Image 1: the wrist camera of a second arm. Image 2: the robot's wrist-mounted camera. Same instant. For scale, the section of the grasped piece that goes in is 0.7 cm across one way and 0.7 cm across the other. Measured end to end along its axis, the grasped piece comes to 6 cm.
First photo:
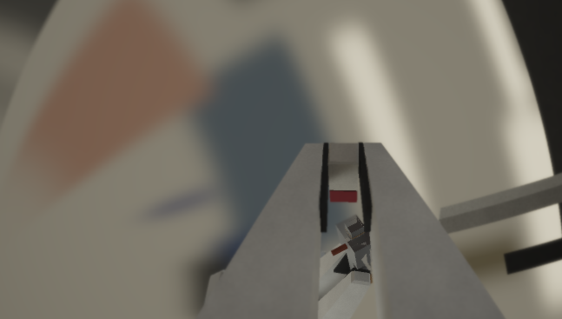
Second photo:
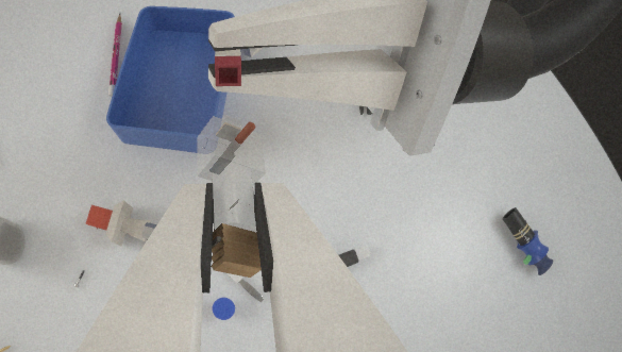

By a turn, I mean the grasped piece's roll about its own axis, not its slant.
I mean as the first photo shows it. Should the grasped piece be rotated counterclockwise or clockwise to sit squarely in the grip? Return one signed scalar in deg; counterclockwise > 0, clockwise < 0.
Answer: -31

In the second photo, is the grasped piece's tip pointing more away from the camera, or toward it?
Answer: away

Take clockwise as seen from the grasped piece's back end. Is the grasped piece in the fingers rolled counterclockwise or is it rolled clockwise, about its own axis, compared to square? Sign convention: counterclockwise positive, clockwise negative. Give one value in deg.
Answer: -31

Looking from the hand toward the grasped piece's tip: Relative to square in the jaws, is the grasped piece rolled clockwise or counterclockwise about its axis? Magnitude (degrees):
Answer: clockwise, 31°
